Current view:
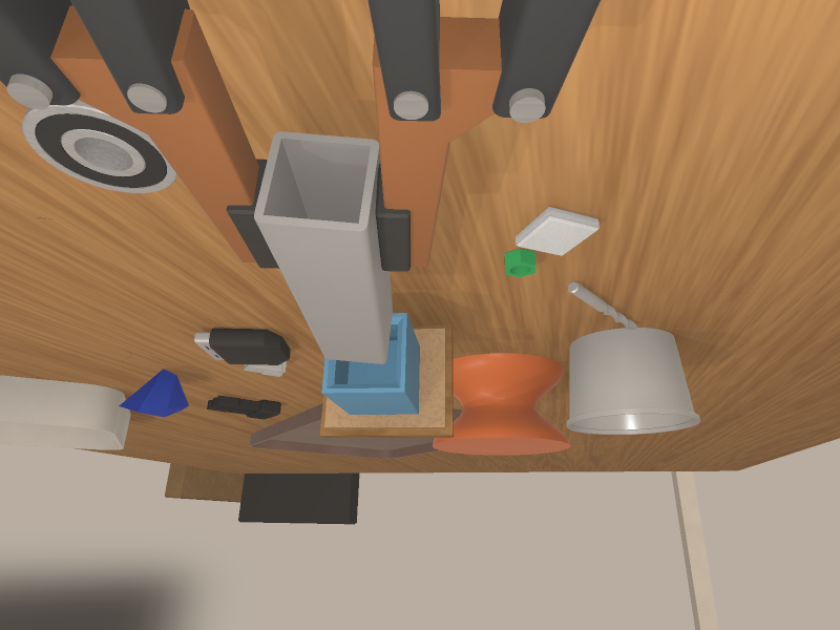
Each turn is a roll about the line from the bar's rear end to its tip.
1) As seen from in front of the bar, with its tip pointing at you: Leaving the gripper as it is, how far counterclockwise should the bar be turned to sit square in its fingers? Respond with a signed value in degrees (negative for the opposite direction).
-4
